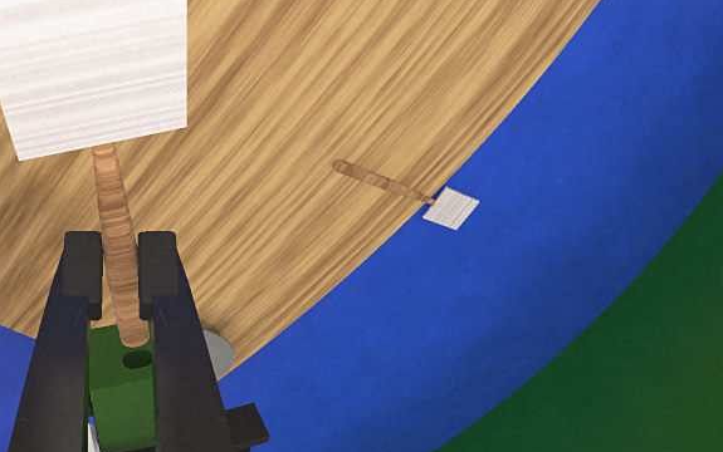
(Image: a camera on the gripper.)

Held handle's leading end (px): [136, 342]
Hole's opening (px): [137, 359]
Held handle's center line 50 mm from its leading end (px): [123, 267]
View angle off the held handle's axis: 21°
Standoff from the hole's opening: 12.0 mm
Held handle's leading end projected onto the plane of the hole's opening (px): [136, 359]

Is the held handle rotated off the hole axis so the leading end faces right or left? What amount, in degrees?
Right, 3°

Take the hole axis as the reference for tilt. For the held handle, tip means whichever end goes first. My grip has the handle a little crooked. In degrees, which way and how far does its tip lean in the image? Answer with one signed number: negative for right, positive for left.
-3°

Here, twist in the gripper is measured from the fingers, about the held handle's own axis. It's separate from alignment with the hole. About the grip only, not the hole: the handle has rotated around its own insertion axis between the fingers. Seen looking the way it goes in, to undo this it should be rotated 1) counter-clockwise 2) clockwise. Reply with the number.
2

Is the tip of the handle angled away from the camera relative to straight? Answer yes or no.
yes
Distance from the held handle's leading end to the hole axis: 0.6 mm
